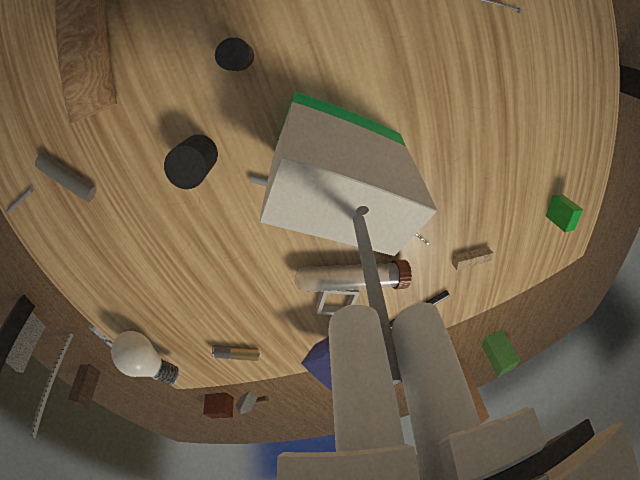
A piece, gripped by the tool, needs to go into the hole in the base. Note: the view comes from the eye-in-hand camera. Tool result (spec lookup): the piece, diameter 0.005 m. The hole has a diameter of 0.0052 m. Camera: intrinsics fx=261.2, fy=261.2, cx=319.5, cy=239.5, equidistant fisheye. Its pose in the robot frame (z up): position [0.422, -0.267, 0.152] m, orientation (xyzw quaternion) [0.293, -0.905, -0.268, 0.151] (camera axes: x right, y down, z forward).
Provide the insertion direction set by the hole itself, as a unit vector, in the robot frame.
[0.08, -0.26, -0.96]
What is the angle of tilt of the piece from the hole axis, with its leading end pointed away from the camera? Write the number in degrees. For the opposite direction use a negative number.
+7
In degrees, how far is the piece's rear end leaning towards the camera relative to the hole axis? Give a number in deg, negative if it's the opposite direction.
+7
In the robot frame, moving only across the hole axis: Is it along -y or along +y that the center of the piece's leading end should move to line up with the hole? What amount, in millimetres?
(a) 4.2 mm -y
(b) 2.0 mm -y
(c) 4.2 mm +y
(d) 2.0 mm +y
a
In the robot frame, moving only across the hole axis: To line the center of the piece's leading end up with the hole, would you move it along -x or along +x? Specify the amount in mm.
2.0 mm +x
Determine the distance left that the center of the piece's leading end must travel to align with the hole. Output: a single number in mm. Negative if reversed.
-2.2
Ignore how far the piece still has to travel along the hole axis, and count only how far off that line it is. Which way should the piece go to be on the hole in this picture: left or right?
right
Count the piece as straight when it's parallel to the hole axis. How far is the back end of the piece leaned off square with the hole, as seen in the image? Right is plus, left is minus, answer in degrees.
3°
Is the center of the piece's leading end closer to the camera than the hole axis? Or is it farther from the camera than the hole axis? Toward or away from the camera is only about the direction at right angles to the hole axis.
Farther
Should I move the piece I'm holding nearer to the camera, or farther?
I should move it nearer.
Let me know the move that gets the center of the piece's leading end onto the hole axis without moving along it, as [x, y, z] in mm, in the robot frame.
[2.0, -4.2, 1.3]
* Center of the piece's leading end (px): (358, 219)
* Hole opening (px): (362, 210)
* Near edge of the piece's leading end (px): (357, 214)
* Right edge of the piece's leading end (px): (364, 218)
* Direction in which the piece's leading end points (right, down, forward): [-0.04, -0.68, 0.73]
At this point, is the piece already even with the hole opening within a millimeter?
Yes
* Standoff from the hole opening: 0.5 mm
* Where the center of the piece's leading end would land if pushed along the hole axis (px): (358, 218)
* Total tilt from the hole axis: 8°
